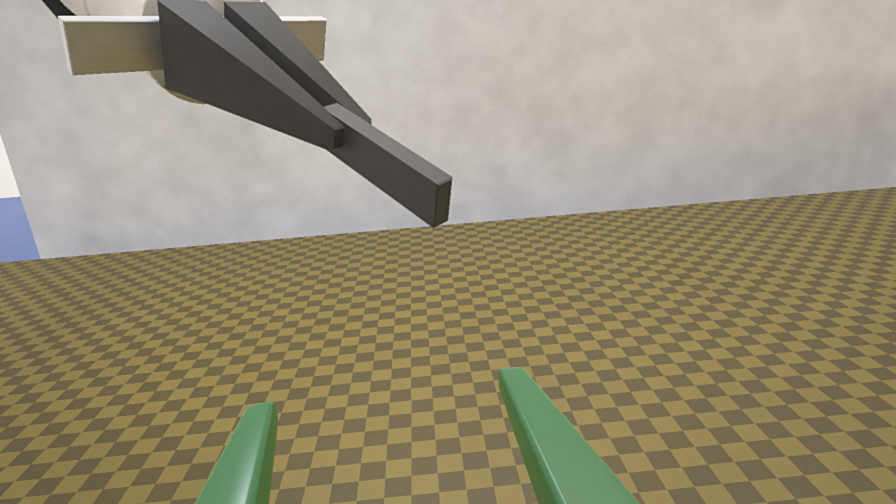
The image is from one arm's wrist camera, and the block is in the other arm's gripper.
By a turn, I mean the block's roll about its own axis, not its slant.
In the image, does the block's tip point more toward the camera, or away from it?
toward
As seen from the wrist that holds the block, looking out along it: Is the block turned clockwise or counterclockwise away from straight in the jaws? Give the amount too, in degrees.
clockwise, 9°
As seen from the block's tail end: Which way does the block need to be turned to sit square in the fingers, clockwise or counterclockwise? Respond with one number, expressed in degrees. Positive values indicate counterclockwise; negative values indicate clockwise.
9
